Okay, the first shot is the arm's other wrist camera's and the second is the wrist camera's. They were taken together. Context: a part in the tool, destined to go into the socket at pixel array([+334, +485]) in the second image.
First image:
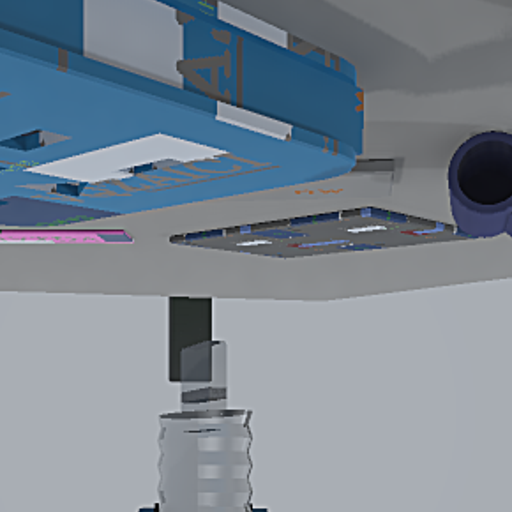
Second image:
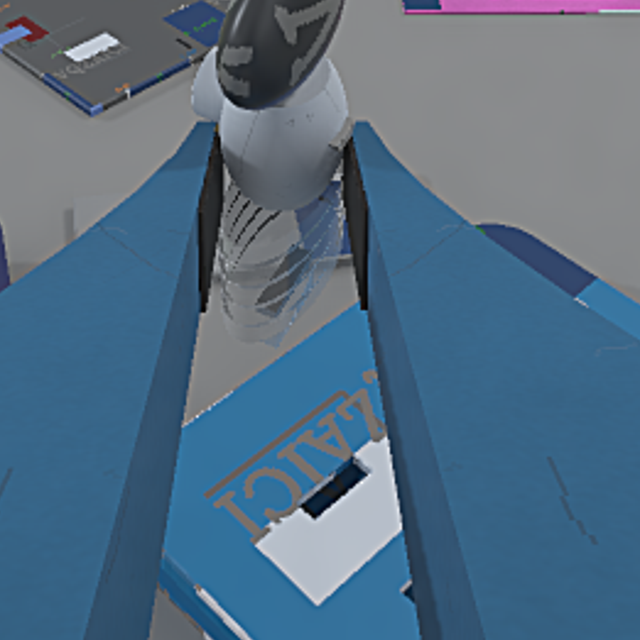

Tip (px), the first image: x=203, y=345
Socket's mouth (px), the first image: x=151, y=167
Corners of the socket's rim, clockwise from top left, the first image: x=114, y=171, x=169, y=159, x=189, y=164, x=134, y=176
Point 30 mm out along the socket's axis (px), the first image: x=151, y=346
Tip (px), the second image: x=284, y=315
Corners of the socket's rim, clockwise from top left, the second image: x=295, y=501, x=353, y=454, x=372, y=470, x=314, y=519
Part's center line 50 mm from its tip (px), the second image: x=284, y=93
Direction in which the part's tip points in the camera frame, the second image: [-0.05, 0.66, 0.75]
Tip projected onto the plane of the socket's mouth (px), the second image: x=284, y=428
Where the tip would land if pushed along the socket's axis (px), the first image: x=203, y=182
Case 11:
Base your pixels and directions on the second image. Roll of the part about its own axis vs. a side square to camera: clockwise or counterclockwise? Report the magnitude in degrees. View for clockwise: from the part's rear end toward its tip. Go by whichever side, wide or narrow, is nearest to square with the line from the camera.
Clockwise, 27°
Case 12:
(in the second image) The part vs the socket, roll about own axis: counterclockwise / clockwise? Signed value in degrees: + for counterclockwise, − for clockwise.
+20
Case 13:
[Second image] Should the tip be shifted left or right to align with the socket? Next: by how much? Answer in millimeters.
Right, 9 mm
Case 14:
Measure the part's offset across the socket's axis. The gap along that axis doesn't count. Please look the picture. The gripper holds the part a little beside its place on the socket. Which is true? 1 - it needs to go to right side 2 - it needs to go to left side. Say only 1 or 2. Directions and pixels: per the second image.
1
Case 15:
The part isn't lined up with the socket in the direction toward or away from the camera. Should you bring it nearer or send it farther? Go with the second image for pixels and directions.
Nearer
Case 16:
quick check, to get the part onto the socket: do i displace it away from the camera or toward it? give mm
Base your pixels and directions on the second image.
toward the camera, 12 mm
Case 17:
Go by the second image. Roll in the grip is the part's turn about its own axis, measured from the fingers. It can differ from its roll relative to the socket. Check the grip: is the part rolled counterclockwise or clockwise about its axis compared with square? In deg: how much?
Clockwise, 27°
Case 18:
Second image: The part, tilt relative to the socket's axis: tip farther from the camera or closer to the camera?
Farther
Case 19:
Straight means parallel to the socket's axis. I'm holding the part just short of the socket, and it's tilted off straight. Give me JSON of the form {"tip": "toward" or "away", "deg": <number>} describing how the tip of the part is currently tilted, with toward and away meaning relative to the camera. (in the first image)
{"tip": "away", "deg": 8}
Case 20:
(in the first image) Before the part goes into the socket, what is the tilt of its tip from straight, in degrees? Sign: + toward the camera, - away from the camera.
-8°
